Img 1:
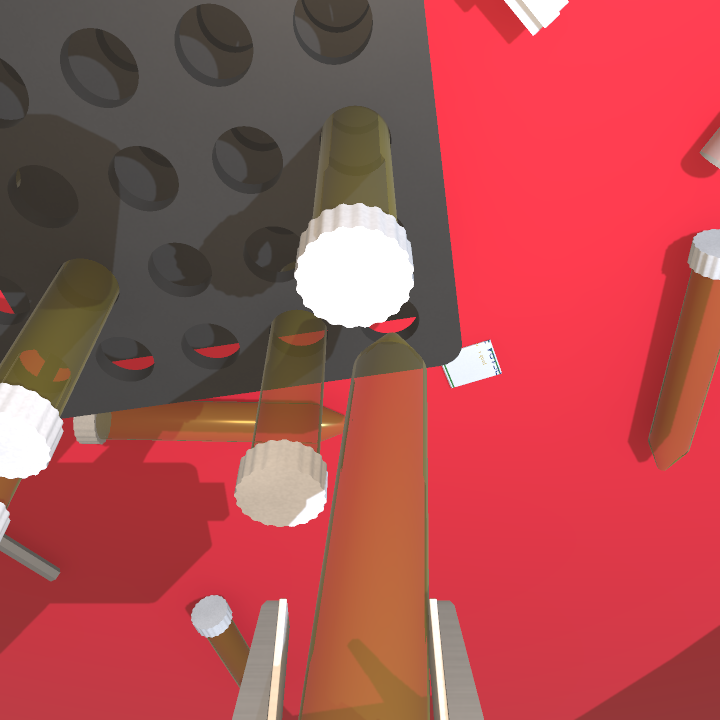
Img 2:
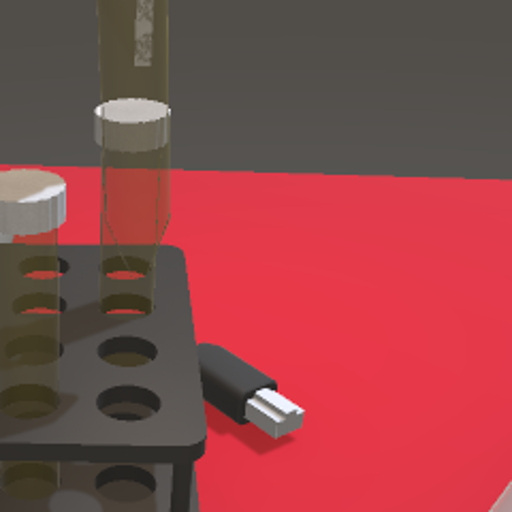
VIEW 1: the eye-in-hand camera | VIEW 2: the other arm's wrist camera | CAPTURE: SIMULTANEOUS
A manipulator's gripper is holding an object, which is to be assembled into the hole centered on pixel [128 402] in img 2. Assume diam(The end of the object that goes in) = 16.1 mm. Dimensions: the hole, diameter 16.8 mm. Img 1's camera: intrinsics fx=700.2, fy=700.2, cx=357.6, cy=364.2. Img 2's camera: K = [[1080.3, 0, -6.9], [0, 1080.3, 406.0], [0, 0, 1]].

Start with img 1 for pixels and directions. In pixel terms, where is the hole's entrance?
(389, 320)
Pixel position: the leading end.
(392, 339)
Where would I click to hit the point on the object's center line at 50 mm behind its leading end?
(381, 485)
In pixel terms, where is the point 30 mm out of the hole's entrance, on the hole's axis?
(393, 391)
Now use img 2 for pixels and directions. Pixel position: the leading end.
(139, 274)
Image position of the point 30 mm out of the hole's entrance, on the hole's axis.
(132, 300)
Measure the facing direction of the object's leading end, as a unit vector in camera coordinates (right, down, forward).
[0.08, 0.90, 0.44]
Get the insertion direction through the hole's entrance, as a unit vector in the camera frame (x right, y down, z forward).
[0.04, 0.83, 0.55]
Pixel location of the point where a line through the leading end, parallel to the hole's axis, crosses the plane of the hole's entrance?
(135, 371)
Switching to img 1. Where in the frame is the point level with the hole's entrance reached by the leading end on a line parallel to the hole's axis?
(388, 273)
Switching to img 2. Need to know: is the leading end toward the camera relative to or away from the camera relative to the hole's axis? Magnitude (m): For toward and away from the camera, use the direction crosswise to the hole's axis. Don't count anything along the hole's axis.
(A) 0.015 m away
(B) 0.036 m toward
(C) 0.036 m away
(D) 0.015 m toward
A
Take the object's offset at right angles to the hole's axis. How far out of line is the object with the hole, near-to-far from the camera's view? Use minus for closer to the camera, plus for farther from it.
+15 mm
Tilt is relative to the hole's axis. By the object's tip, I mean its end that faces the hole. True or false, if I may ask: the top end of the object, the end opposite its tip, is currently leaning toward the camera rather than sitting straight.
False
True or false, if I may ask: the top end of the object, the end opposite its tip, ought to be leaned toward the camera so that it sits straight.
True
